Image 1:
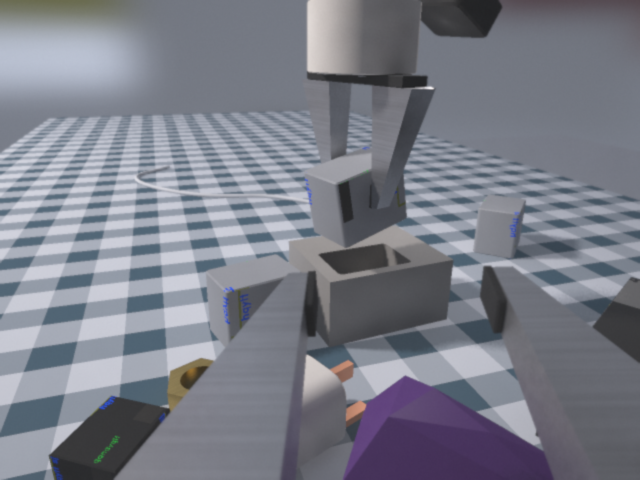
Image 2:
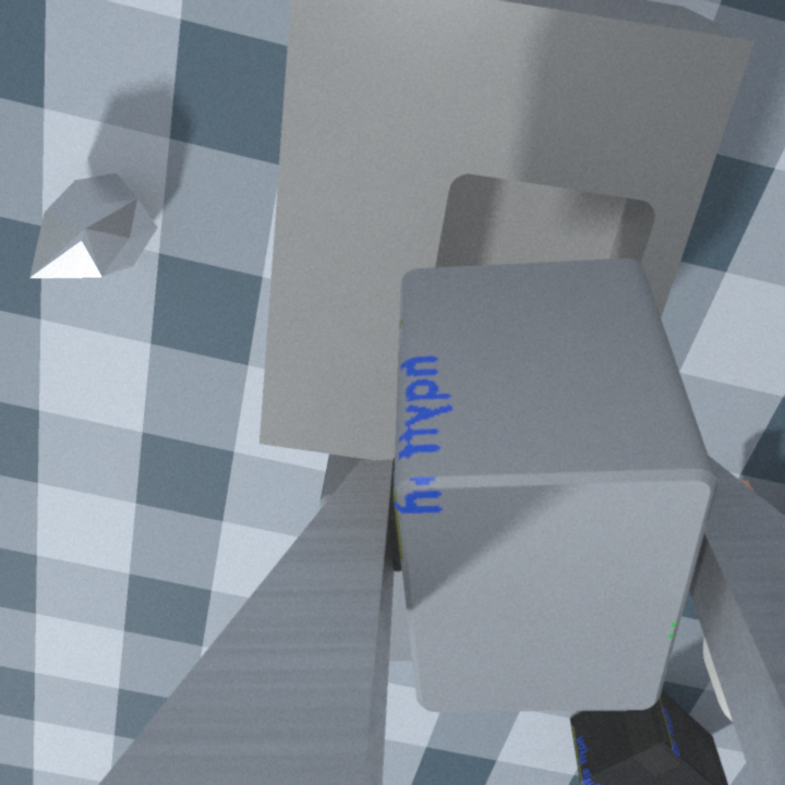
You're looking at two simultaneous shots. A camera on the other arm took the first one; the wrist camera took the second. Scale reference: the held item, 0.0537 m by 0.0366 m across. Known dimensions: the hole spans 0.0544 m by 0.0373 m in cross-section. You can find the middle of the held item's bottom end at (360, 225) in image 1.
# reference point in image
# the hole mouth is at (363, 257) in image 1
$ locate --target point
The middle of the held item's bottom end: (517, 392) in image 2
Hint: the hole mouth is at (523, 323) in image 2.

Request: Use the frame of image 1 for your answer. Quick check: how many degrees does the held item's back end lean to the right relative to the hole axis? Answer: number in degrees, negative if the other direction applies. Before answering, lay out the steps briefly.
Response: Leading end at (360, 225)
30 mm back along its center line: (355, 183)
If it were straight, that would be at (362, 181)
The difference has a component of 6.8 px to the left
At about 1.55 px/mm, that's 6.8 / 1.55 = 4.4 mm
Its back end leans asin(4.4 / 30) = 8° that way, so its leading end points to the right
Final answer: -8

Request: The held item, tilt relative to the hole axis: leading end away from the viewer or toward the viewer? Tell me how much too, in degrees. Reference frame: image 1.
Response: 8° away

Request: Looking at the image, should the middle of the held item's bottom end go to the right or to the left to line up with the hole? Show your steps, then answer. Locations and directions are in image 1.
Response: Leading end at (360, 225), hole at (363, 257)
Gap along the axis ≈ 23.2 mm
Pushed straight in, it lands at (359, 256)
Its miss has a component of 4.5 px to the left
Scale that way ≈ 1.47 px/mm
Offset = 4.5 / 1.47 = 3.1 mm
Final answer: Right

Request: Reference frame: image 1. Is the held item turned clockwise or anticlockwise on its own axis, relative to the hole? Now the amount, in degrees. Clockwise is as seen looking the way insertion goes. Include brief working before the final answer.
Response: Across its leading end, its midline runs from (329, 239) to (389, 211)
Matched to the hole, that would run from (325, 237) to (394, 213)
So it's rolled about 12° anticlockwise
Final answer: 12° anticlockwise

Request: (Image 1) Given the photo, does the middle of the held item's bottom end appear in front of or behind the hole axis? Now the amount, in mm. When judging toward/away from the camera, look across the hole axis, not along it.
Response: 1.3 mm behind
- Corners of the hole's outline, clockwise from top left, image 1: (316, 253), (384, 243), (412, 262), (339, 275)
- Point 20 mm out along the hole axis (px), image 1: (365, 230)
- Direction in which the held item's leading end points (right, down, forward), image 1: [0.15, 0.88, 0.46]
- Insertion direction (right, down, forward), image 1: [-0.01, 0.94, 0.35]
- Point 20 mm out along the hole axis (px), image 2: (532, 374)
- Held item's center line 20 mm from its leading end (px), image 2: (527, 480)
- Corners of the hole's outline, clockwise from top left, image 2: (452, 171), (659, 202), (582, 451), (406, 426)
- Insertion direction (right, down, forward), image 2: [0.05, -0.51, 0.86]
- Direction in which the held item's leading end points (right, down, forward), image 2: [0.03, -0.67, 0.74]
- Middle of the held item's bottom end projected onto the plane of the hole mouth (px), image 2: (507, 331)

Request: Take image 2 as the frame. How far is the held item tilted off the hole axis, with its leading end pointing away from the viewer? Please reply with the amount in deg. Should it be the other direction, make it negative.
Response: -11
